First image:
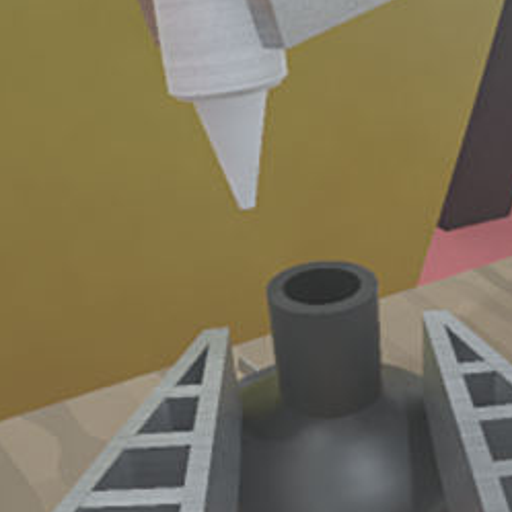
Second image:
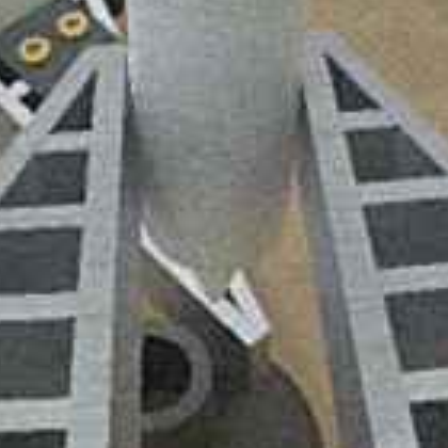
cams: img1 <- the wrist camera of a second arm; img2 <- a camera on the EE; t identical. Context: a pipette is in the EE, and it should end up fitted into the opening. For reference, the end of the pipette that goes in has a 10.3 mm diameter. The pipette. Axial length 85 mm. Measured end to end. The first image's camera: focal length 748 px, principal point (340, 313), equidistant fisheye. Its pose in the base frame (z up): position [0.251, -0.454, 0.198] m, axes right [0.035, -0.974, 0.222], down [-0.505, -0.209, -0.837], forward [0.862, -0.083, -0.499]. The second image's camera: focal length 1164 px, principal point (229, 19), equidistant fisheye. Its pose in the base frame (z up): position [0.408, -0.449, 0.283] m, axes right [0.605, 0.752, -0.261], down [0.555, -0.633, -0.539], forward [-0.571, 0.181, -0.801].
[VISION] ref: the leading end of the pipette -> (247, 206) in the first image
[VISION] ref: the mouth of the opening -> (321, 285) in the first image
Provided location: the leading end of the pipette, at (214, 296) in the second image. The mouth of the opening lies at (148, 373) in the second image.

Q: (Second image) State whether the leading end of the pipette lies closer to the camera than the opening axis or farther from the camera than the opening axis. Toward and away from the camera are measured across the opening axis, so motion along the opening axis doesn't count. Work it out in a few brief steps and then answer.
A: The second image: tip at (214, 296), opening at (148, 373)
The first image: tip at (247, 206), opening at (321, 285)
Let g be the gap along the axis, d the offset away from the second image's camera, and s the offset to the right in the second image
s ≈ 9.5 mm
In the second image it looks 7.5 mm out along the axis: 0.46 g + 0.89 d - 0.06 s = 7.5
In the first image it looks 12.0 mm out along the axis: 0.88 g - 0.39 d + 0.26 s = 12.0
Solving: g = 12.1 mm, d = 2.8 mm
Answer: farther
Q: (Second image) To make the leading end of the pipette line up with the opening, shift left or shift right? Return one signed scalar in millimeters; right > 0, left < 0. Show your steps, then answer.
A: Tip at (214, 296), opening at (148, 373)
Gap along the axis ≈ 12.0 mm
Pushed straight in, it lands at (218, 343)
Its miss has a component of 74.1 px right
Scale that way ≈ 7.82 px/mm
Offset = 74.1 / 7.82 = 9.5 mm
Answer: -9.5
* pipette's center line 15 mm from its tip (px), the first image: (230, 102)
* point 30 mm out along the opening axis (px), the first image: (304, 78)
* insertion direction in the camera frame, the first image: [0.06, 0.86, 0.50]
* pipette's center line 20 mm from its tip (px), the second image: (215, 200)
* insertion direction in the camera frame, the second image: [0.04, 0.70, 0.72]
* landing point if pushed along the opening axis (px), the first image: (256, 281)
